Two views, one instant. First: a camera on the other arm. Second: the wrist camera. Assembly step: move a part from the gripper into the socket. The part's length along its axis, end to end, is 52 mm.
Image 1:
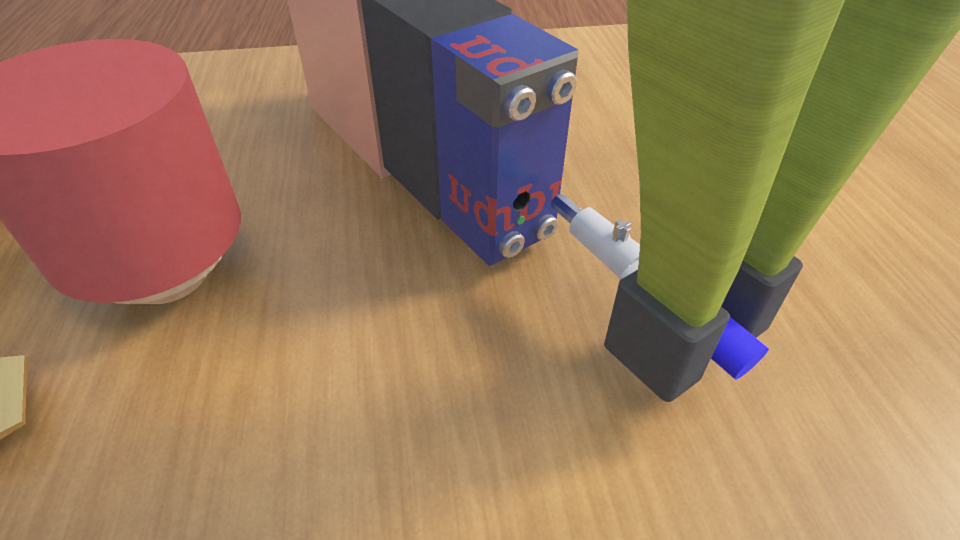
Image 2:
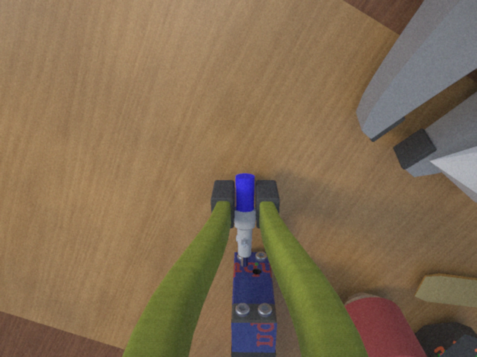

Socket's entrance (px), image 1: (521, 201)
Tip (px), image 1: (556, 200)
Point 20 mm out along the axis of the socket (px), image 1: (584, 253)
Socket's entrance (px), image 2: (256, 271)
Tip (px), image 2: (244, 265)
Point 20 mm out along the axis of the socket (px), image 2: (257, 241)
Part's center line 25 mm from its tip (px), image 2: (244, 225)
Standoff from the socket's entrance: 4.0 mm
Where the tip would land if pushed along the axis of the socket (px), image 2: (244, 271)
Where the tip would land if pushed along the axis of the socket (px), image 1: (544, 190)

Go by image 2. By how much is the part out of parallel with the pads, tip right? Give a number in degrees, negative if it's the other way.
0

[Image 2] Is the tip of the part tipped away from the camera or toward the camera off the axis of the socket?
Toward

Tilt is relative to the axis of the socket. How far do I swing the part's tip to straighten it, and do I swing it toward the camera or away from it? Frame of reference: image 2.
2°, away from the camera

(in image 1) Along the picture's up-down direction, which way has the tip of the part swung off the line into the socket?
Upward

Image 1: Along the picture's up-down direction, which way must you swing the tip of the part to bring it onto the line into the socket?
Downward

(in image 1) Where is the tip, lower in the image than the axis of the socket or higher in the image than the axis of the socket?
Higher
